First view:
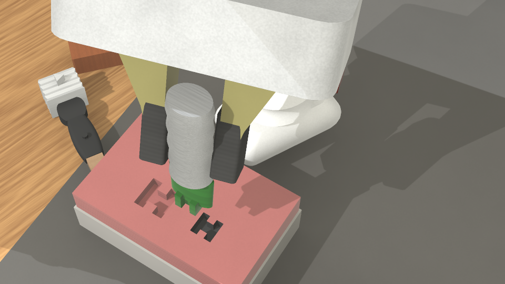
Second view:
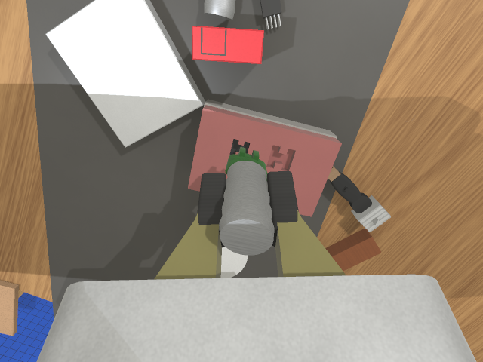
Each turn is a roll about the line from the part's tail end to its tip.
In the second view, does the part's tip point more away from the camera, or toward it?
Away
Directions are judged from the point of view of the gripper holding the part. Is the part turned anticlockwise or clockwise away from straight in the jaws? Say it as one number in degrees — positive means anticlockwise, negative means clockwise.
-16
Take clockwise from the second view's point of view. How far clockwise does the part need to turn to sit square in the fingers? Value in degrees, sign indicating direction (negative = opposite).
-16
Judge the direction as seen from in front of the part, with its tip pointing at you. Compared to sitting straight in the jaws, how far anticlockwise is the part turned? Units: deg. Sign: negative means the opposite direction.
16
